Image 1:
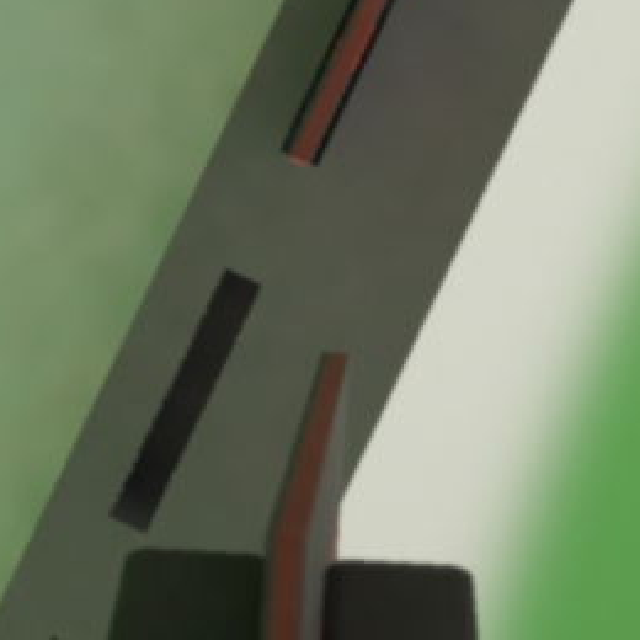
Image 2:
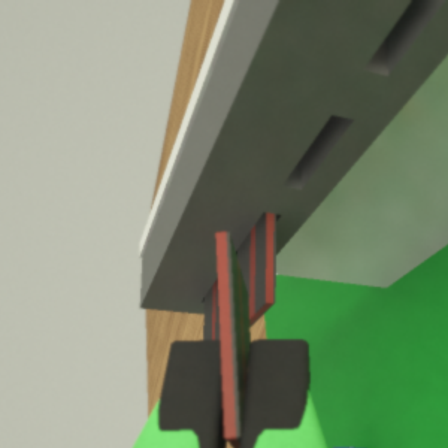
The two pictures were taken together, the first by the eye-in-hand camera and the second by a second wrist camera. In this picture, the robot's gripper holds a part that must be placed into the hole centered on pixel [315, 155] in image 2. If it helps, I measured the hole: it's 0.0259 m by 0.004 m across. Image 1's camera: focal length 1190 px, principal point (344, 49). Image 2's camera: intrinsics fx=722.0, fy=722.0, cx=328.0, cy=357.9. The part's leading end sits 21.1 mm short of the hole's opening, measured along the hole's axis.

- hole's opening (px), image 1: (185, 400)
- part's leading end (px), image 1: (327, 504)
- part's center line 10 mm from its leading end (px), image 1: (315, 565)
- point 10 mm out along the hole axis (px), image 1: (171, 429)
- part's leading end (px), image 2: (233, 265)
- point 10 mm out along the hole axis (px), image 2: (315, 208)
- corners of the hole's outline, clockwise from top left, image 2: (331, 114), (354, 119), (301, 189), (281, 186)
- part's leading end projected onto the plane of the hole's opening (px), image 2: (235, 151)
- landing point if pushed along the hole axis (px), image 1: (328, 427)
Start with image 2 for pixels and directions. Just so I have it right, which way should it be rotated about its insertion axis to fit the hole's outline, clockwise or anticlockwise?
Clockwise
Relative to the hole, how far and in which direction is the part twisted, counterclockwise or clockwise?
It's twisted 22° counterclockwise.
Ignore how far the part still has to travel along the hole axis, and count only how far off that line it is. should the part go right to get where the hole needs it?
yes
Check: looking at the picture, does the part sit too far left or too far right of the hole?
Too far left
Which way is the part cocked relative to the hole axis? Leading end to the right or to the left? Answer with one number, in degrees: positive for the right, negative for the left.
-4
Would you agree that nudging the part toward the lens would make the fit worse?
Yes
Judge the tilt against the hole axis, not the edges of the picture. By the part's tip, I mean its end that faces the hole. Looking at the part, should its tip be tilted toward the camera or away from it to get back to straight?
toward
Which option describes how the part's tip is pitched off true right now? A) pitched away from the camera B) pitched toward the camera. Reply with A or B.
A
